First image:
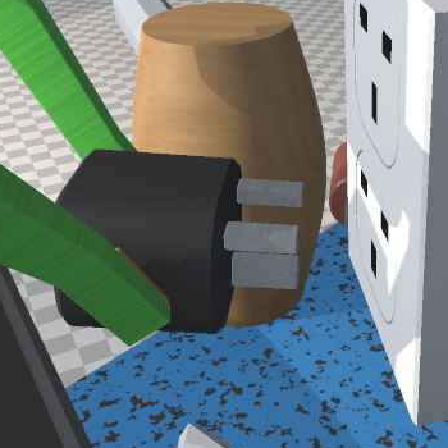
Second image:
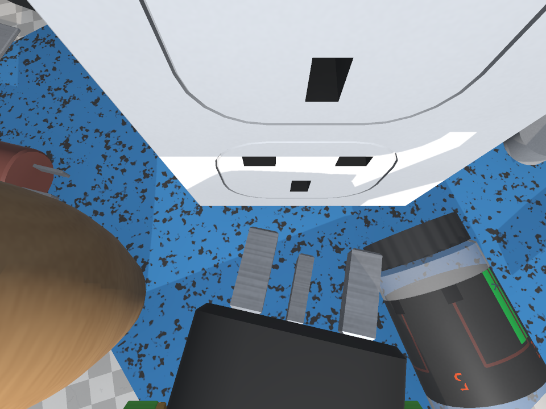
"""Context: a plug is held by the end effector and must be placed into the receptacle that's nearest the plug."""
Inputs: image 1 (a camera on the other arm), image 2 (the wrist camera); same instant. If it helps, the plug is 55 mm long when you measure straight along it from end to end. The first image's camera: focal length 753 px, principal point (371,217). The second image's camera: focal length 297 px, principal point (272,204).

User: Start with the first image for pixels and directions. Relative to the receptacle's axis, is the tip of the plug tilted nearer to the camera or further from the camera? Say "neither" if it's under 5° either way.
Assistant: nearer

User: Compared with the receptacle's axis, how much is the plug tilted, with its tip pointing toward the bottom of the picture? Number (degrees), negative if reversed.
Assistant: 11

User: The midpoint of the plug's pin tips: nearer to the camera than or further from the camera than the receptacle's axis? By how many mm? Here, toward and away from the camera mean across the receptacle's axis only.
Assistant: nearer, 1 mm

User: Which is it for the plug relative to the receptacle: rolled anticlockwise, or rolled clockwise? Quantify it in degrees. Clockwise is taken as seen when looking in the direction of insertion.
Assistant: 0°
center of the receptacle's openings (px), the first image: (373,235)
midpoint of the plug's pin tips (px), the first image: (299,248)
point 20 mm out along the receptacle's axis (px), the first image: (297,245)
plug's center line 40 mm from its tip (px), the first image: (140,238)
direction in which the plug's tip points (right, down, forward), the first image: [1.00, 0.07, 0.06]
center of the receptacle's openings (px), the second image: (302,176)
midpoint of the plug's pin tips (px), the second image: (308,251)
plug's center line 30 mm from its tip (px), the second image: (284,388)
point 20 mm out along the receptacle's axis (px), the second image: (304,252)
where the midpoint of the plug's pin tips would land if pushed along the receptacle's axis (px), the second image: (306,177)
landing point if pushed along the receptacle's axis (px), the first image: (374,238)

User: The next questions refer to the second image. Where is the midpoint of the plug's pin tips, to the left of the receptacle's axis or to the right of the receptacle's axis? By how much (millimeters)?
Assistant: right, 1 mm

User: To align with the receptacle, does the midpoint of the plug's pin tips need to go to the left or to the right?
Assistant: left

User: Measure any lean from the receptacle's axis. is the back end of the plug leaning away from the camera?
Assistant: no

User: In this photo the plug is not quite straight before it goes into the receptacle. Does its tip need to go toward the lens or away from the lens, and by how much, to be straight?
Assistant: Toward the lens, 6°
